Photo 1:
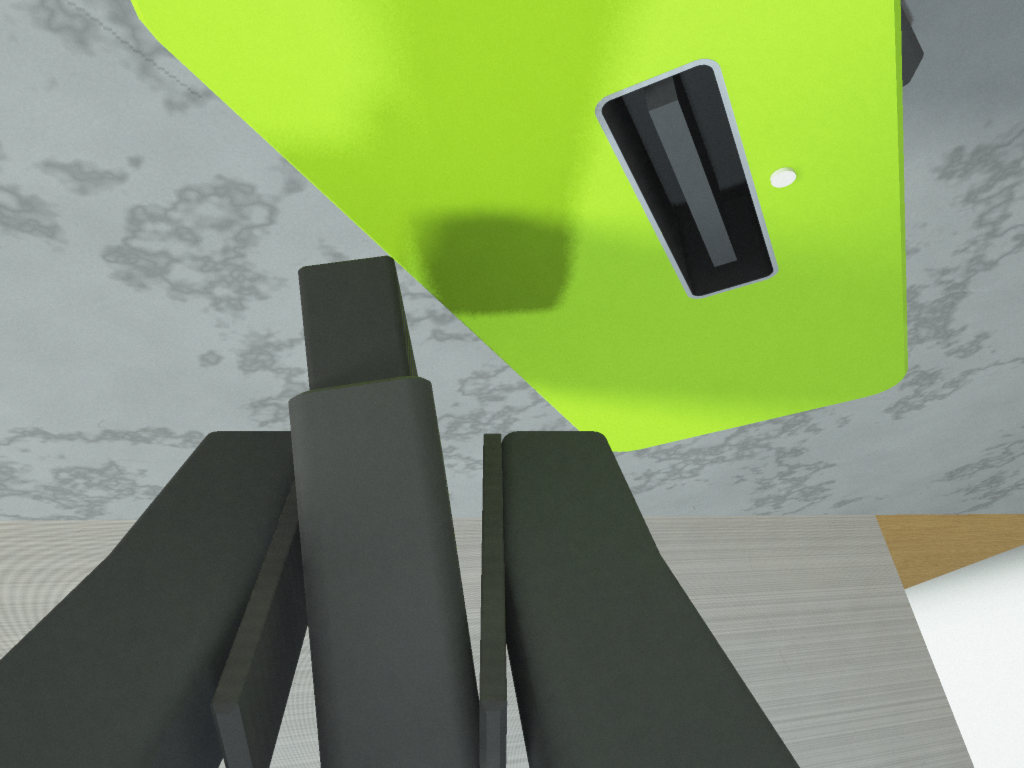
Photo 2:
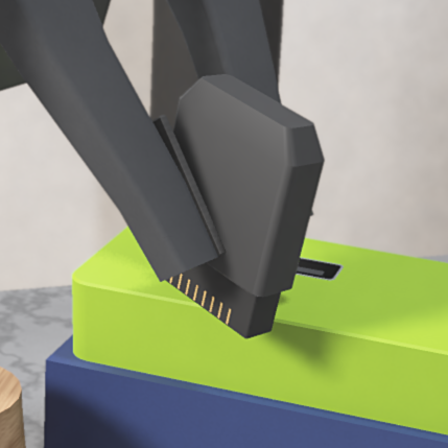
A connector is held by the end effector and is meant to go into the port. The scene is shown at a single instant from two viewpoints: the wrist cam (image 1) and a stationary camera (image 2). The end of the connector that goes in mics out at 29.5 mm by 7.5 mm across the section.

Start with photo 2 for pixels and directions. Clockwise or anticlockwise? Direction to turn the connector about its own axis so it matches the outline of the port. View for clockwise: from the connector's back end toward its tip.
Anticlockwise
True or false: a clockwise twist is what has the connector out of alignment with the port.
True
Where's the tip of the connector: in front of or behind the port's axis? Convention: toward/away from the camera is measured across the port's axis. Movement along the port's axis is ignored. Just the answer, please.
In front
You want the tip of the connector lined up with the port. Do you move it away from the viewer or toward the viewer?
Away
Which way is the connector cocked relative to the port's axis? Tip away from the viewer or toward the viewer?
Away
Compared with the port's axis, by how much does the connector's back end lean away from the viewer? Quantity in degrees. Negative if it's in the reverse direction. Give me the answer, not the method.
-2
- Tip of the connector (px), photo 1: [368, 330]
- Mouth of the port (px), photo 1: [700, 203]
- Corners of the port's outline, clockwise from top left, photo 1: [597, 104], [710, 59], [774, 274], [693, 297]
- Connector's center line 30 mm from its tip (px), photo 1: [409, 659]
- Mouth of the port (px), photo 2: [274, 261]
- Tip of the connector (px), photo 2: [211, 301]
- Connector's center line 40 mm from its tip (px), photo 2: [251, 124]
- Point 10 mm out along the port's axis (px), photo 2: [276, 221]
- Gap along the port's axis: 4.0 mm
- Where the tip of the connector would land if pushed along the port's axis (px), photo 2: [210, 318]
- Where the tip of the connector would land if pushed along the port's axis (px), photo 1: [368, 295]
